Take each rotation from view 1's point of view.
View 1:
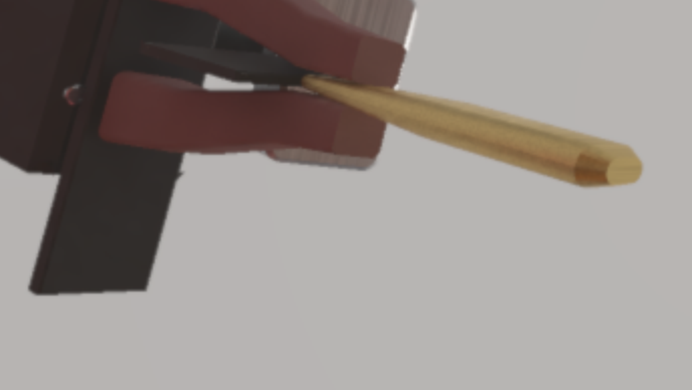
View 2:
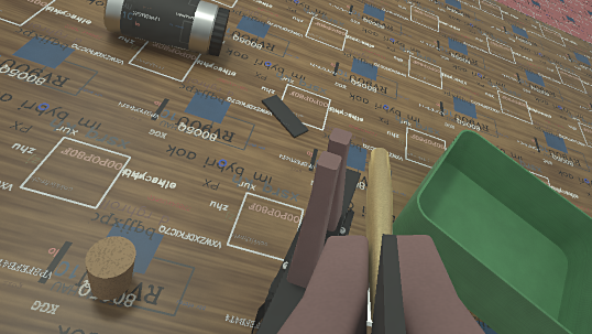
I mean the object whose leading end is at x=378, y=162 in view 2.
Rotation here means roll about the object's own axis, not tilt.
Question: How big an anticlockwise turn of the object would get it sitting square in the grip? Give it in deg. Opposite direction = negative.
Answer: -7
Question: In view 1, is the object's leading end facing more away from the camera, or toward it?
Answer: toward
